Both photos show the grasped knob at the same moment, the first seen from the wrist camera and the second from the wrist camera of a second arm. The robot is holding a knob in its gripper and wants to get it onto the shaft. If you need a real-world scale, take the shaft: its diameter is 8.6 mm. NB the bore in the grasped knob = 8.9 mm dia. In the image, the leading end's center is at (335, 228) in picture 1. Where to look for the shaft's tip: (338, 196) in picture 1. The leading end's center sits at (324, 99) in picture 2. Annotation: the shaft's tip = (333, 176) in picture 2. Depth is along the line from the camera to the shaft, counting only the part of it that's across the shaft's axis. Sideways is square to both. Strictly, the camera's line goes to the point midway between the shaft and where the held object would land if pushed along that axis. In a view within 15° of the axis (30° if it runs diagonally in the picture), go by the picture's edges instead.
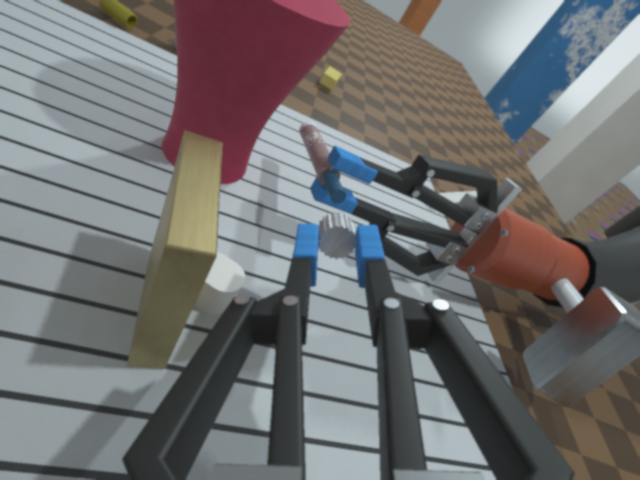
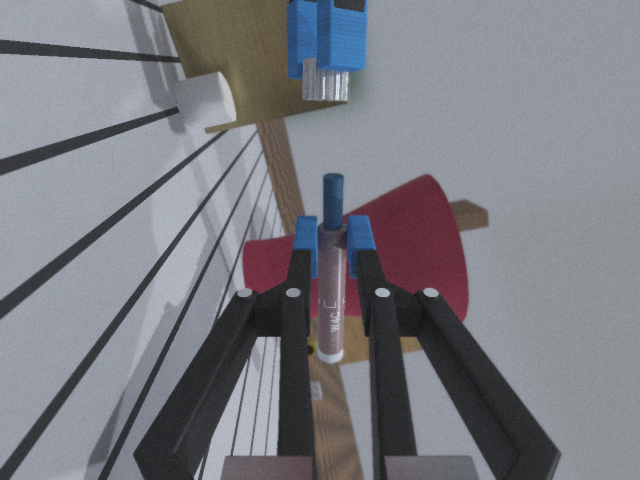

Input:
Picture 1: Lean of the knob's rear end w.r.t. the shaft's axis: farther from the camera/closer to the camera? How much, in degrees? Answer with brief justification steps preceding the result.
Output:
If it were straight, the knob would be seen about 37° from end-on
It's seen about 28° from end-on
Its rear end leans 37 - 28 = 9° closer to the camera, so its leading end points farther from the camera
Answer: Closer, 9°
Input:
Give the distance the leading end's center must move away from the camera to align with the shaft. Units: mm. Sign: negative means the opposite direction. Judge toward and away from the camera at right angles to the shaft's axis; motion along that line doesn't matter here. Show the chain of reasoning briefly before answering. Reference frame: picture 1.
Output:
Picture 1: leading end at (335, 228), shaft at (338, 196)
Picture 2: leading end at (324, 99), shaft at (333, 176)
Let g be the gap along the axis, d the offset away from picture 1's camera, and s the offset to the right in picture 1
s ≈ -7.5 mm
In picture 1 it looks 12.7 mm out along the axis: 0.54 g + 0.84 d + 0.03 s = 12.7
In picture 2 it looks 29.2 mm out along the axis: 0.94 g - 0.27 d - 0.21 s = 29.2
Solving: g = 28.5 mm, d = -3.0 mm
Answer: 3.0
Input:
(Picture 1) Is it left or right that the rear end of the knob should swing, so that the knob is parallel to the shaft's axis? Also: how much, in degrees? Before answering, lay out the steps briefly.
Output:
Leading end at (335, 228)
10 mm back along its center line: (337, 238)
If it were straight, that would be at (340, 240)
The difference has a component of 2.3 px left
At about 2.23 px/mm, that's 2.3 / 2.23 = 1.0 mm
Its rear end leans asin(1.0 / 10) = 6° that way, so its leading end points right
Answer: Right, 6°
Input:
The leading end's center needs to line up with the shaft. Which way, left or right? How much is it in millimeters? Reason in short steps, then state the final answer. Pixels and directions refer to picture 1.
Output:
Leading end at (335, 228), shaft at (338, 196)
Gap along the axis ≈ 28.6 mm
Pushed straight on, it lands at (323, 198)
Its miss has a component of 14.1 px left
Scale that way ≈ 1.88 px/mm
Offset = 14.1 / 1.88 = 7.5 mm
Answer: Right, 7.5 mm
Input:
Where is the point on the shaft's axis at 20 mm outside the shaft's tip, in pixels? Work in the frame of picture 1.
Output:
(347, 216)
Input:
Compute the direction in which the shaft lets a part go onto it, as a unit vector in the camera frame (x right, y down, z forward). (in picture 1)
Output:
[-0.19, -0.58, 0.79]
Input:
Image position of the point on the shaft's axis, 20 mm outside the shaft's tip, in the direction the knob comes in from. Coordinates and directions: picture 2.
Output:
(334, 126)
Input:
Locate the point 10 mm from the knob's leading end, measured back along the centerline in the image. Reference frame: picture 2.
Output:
(325, 71)
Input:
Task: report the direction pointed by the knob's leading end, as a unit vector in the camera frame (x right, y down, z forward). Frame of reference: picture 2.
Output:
[-0.03, 0.95, 0.31]
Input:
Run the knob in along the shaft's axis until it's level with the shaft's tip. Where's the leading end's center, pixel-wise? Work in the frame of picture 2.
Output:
(323, 170)
